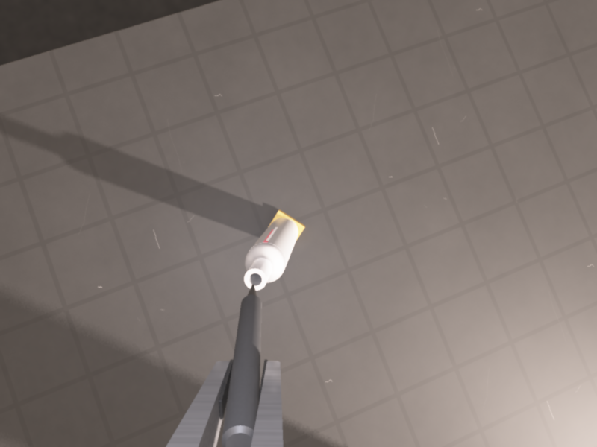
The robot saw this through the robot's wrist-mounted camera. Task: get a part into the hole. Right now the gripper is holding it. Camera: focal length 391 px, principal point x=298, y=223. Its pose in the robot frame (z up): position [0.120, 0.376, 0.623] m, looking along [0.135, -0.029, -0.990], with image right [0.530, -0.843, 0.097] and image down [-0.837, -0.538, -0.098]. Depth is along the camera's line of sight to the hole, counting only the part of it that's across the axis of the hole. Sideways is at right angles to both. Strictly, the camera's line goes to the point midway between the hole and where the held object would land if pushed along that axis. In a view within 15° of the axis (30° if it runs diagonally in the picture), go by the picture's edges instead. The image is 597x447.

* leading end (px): x=253, y=285
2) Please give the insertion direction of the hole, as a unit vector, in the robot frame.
[0.33, 0.00, -0.94]
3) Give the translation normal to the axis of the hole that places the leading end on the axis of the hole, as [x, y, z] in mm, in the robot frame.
[-1.5, 0.4, -0.5]
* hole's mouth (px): x=255, y=279
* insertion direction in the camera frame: [0.08, -0.19, 0.98]
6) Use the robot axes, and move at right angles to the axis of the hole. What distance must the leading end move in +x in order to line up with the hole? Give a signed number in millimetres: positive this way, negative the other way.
-1
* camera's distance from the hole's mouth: 18.4 cm
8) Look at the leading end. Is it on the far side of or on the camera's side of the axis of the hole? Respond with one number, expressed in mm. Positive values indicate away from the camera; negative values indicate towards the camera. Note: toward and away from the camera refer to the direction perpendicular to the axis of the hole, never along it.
-2
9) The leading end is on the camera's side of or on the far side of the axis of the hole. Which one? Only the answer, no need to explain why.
camera's side
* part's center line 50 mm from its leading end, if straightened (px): x=221, y=340
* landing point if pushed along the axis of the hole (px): x=257, y=277
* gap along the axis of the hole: 11 mm
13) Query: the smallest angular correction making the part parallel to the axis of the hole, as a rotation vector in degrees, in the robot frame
[-9, -2, -3]
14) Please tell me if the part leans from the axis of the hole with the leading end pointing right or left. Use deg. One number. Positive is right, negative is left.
-10
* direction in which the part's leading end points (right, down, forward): [-0.08, -0.24, 0.97]
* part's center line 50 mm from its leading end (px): x=247, y=348
